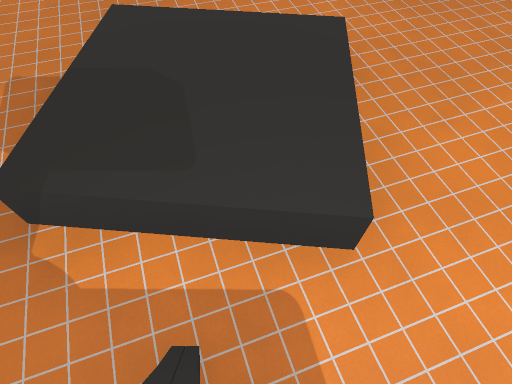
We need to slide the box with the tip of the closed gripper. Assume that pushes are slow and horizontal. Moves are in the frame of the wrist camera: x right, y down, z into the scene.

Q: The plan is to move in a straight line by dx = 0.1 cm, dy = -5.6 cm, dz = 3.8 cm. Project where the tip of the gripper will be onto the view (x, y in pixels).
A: (208, 177)

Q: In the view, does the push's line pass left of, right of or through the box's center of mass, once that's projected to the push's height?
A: Through it

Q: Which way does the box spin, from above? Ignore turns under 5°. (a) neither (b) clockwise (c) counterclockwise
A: a
